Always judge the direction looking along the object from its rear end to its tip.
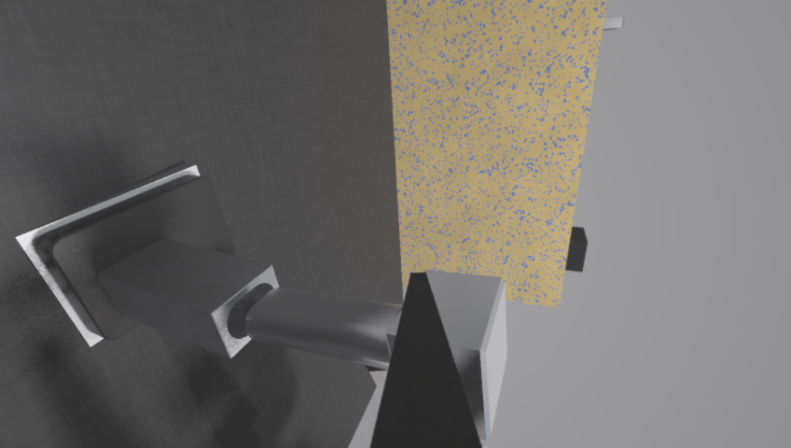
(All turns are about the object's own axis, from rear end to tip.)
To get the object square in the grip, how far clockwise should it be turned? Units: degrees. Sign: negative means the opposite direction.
0
